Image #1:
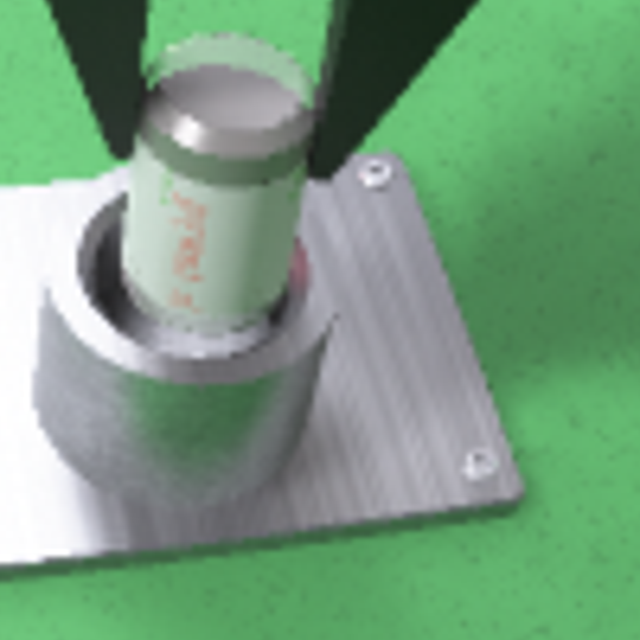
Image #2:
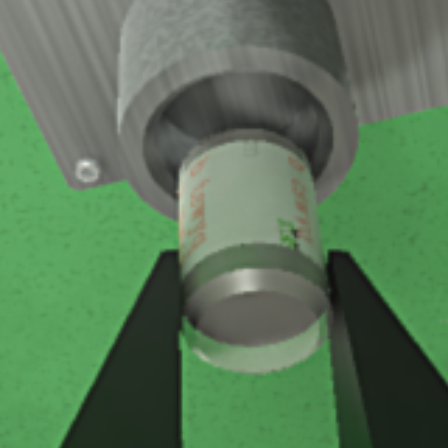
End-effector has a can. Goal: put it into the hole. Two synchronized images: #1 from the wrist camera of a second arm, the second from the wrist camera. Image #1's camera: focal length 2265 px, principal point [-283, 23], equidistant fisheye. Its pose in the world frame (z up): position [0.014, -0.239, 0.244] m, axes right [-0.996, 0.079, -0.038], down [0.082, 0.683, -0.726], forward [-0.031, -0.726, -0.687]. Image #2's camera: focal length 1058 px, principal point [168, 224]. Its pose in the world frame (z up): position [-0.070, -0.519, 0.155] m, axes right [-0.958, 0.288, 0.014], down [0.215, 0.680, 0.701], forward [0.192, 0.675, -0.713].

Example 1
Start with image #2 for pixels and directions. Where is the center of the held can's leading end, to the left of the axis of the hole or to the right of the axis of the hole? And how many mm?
Right, 0.6 mm

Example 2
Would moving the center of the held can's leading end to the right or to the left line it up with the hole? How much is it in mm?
Left, 0.6 mm

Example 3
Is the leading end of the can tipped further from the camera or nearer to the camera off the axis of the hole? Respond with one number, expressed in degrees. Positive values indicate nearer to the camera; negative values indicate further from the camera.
-2

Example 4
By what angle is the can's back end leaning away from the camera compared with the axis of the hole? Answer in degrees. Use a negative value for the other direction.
-2

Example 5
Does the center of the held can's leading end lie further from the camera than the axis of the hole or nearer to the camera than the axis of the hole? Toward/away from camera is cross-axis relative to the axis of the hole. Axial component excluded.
Further

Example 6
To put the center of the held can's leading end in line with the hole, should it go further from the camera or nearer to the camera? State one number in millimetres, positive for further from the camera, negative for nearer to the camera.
-4.1

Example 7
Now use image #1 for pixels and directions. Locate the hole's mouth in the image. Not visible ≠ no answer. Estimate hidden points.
[194, 266]

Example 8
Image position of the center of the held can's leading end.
[202, 282]

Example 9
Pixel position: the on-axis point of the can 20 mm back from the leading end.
[219, 166]

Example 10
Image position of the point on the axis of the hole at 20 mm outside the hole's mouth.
[213, 156]

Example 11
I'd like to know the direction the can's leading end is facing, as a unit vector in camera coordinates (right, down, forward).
[0.05, 0.75, 0.66]

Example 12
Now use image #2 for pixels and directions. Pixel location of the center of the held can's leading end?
[244, 173]

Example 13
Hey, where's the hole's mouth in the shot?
[237, 146]

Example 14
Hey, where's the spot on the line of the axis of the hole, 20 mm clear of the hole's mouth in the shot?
[246, 238]

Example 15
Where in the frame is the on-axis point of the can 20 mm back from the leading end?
[251, 262]

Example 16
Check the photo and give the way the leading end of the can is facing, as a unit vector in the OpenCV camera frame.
[0.00, -0.67, 0.74]

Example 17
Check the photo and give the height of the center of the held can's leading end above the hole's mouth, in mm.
1.7 mm

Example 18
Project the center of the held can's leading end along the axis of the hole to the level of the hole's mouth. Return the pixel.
[243, 165]

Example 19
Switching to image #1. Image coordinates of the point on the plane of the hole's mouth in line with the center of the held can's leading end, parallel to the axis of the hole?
[200, 291]
